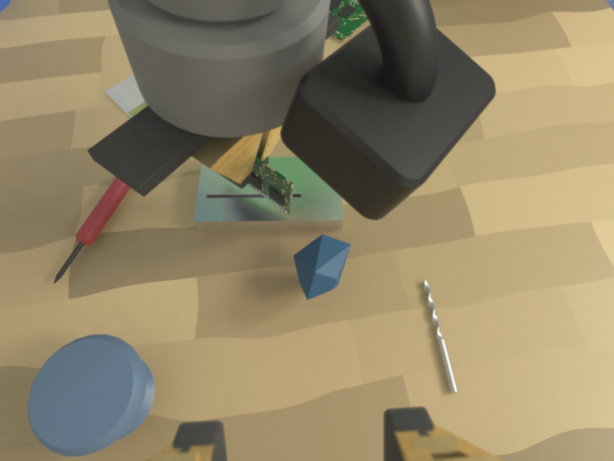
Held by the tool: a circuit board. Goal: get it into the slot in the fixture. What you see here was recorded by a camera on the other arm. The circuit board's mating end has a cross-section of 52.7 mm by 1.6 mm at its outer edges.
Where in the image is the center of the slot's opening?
[253, 195]

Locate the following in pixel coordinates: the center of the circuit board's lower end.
[251, 185]

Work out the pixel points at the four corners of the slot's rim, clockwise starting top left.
[207, 194], [300, 193], [300, 196], [206, 197]

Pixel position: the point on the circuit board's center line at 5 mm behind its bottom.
[250, 182]

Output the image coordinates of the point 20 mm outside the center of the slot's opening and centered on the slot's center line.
[248, 175]

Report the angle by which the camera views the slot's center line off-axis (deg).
31.9

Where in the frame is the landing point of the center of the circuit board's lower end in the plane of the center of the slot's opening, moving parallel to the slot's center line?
[253, 195]

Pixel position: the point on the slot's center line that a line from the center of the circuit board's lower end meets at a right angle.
[251, 185]

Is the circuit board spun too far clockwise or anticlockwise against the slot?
clockwise

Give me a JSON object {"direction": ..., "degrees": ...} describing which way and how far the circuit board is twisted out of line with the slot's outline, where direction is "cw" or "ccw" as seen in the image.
{"direction": "cw", "degrees": 35.7}

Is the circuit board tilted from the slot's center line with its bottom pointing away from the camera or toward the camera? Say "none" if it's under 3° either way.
Away

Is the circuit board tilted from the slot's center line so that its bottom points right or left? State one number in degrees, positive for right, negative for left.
-1.8

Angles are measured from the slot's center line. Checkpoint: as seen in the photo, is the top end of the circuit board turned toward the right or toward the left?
right

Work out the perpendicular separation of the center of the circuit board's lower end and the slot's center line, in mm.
0.0
